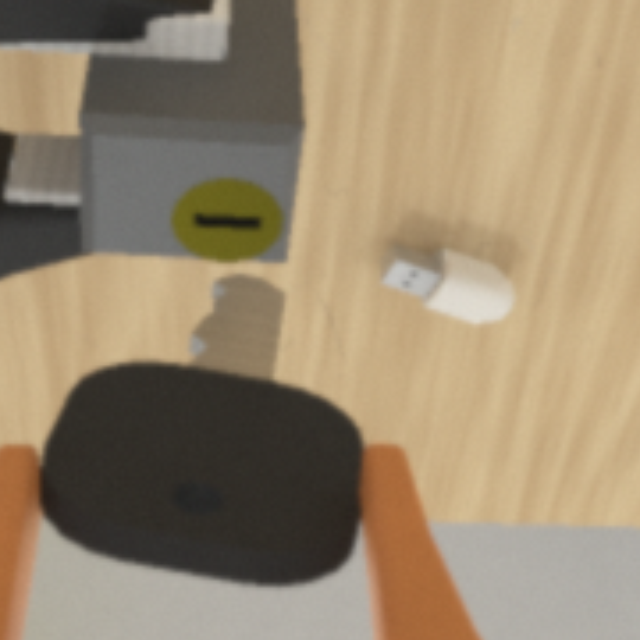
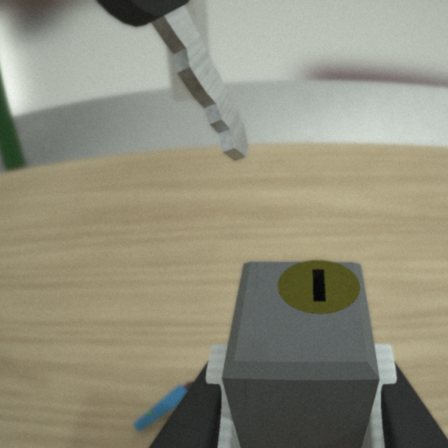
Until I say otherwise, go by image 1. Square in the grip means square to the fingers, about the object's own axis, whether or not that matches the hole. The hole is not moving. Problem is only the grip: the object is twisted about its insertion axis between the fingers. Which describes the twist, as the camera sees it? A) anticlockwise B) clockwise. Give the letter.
B
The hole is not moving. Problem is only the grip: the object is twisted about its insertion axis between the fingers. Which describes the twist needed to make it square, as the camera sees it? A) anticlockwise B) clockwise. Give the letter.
A
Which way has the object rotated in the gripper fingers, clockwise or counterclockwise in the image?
Clockwise
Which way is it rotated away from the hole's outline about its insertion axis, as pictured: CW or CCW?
CW
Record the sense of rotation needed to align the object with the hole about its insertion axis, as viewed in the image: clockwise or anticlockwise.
anticlockwise
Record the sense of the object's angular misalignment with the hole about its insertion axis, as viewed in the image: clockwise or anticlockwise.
clockwise
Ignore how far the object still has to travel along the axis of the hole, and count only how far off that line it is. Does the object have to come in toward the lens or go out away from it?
out
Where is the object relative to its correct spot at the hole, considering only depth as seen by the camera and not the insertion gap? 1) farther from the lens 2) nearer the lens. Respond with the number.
2
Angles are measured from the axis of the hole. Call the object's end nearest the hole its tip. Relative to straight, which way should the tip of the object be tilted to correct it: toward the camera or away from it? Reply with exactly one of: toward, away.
toward
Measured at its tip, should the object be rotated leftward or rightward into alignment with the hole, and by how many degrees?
Leftward, 6°
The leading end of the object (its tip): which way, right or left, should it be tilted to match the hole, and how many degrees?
Left, 6°
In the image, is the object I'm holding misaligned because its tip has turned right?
Yes
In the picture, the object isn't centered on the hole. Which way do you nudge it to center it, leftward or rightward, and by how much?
Leftward, 2.4 mm
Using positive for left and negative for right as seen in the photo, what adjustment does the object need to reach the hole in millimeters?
+2.4 mm
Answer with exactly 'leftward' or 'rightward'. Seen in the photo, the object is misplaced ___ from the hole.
rightward
